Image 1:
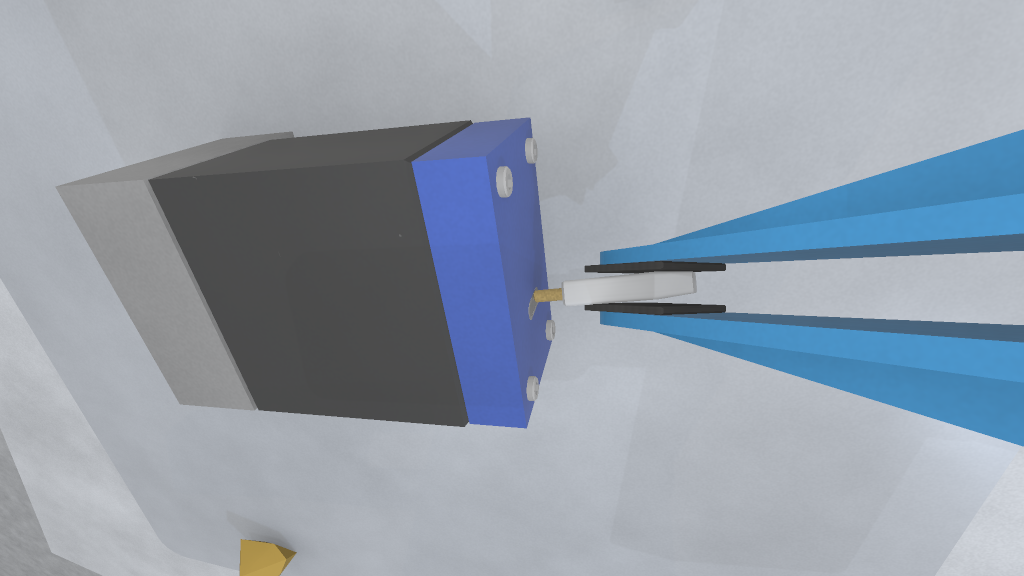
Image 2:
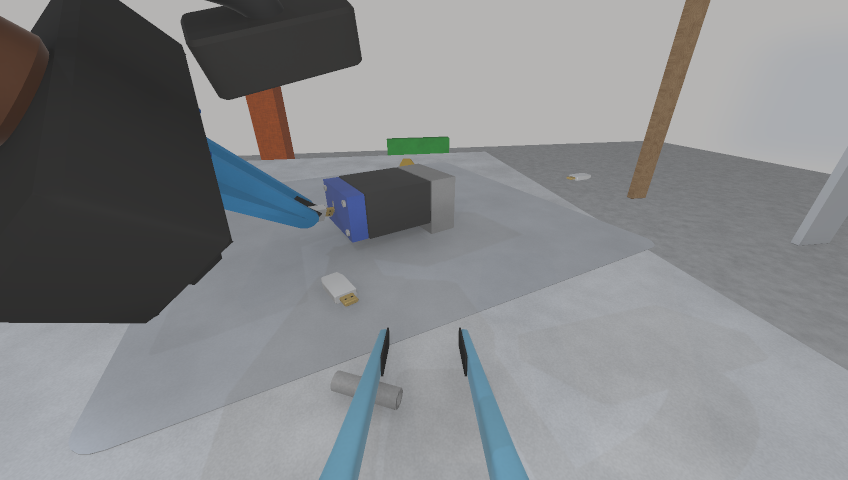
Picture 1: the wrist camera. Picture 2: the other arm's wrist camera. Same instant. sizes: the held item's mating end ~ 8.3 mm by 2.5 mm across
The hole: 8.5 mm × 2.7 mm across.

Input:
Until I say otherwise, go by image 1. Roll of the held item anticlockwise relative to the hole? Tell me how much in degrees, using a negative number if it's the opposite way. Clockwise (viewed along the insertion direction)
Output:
-28.4

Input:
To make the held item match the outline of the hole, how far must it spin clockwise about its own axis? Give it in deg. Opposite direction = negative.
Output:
-28.4
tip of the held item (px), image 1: (540, 296)
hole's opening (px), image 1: (533, 303)
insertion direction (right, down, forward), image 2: [0.84, -0.25, 0.47]
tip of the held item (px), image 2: (333, 211)
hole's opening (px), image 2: (333, 206)
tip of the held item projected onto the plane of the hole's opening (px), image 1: (536, 296)
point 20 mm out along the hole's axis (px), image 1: (632, 303)
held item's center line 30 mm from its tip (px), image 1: (688, 282)

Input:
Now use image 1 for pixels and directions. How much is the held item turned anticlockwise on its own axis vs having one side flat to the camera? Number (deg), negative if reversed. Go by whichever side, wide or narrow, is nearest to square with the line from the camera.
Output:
-0.6

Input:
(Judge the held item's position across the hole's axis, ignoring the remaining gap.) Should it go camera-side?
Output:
Yes.

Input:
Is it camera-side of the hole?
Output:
No.

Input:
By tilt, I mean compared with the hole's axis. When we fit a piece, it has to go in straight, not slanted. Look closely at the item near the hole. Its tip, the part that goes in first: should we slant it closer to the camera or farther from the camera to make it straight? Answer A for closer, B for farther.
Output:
A

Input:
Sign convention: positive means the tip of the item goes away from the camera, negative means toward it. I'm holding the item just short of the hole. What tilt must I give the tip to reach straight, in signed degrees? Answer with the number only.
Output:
-9.1

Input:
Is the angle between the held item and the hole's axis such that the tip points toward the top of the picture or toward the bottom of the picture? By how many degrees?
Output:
down, 5.0°
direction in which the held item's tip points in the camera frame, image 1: [-0.91, 0.09, 0.41]
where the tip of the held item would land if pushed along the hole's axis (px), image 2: (334, 210)

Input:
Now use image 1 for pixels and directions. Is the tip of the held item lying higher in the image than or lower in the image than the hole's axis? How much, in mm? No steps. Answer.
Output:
higher, 1.5 mm

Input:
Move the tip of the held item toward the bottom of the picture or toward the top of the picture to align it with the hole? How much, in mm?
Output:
down, 1.5 mm
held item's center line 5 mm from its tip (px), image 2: (326, 212)
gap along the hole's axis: 0.8 mm

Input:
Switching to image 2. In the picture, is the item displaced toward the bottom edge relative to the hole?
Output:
Yes
